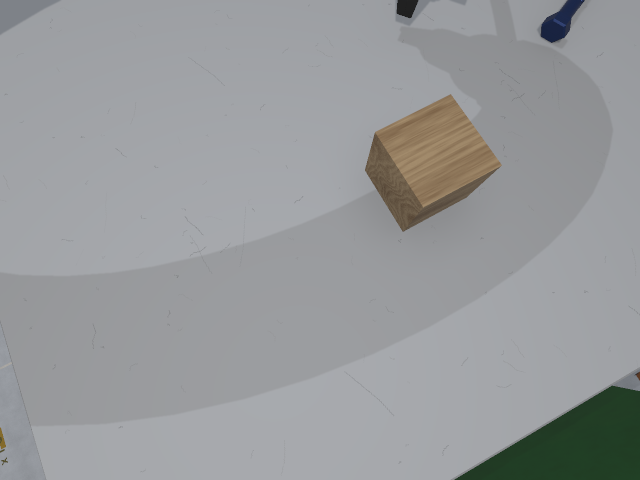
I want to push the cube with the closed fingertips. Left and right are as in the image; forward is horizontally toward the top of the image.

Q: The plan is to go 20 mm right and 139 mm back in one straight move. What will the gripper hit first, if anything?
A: The cube
